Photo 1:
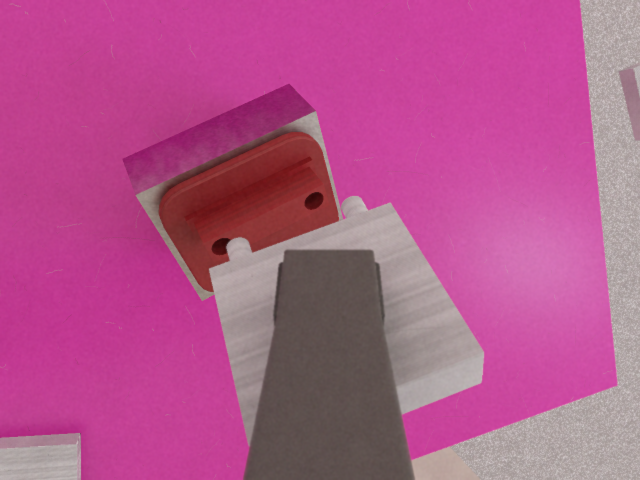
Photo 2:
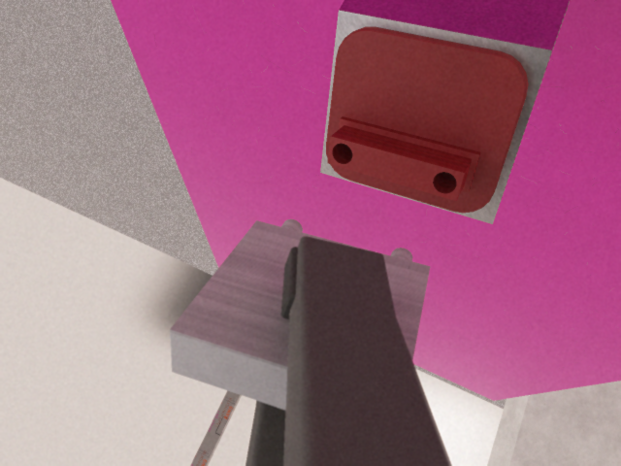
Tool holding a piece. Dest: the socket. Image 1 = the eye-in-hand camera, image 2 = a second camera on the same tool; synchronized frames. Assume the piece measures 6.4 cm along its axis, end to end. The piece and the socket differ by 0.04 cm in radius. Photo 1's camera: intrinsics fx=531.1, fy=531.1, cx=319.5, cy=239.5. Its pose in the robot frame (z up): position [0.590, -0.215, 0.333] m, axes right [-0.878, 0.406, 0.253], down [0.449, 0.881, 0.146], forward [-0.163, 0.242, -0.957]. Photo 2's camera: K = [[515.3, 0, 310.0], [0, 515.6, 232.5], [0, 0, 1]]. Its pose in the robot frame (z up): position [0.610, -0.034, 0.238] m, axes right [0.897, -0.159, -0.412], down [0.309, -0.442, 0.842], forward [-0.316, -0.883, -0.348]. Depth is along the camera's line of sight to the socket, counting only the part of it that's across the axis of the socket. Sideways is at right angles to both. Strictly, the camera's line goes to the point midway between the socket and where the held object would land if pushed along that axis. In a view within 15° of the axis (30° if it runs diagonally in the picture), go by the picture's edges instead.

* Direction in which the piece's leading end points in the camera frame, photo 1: [-0.30, -0.67, 0.68]
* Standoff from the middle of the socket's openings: 24 mm
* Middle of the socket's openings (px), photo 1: [268, 223]
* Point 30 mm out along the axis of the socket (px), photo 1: [303, 278]
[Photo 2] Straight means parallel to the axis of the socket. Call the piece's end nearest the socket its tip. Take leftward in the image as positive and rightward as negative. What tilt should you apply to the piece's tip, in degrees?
-7.3°
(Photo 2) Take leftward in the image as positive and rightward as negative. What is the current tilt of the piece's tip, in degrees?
7.3°
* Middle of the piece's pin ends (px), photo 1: [294, 224]
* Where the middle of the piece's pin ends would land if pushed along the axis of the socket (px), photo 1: [265, 181]
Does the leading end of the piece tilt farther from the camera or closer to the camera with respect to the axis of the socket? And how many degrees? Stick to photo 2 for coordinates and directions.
4.6° farther
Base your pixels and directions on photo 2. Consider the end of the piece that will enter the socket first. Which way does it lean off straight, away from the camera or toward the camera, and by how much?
Away from the camera, 4.6°
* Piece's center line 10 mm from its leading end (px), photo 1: [304, 246]
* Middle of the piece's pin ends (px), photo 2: [346, 241]
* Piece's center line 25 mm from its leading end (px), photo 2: [325, 286]
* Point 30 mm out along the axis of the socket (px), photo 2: [359, 205]
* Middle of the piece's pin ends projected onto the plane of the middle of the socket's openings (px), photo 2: [372, 208]
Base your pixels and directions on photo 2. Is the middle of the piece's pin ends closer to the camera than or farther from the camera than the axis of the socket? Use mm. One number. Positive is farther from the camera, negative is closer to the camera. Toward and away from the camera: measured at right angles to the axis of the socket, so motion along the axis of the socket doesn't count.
18
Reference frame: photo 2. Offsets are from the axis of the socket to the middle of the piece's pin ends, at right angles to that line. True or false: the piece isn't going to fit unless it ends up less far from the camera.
True
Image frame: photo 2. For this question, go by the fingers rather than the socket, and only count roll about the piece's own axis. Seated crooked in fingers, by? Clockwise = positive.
-11.8°
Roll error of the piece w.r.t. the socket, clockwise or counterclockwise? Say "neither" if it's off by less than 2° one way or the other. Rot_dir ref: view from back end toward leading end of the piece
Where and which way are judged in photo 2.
neither
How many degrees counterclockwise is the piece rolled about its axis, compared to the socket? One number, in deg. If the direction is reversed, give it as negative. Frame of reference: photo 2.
-0.9
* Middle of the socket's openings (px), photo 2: [391, 167]
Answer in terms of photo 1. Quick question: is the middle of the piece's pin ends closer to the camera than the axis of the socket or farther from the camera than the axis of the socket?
Closer
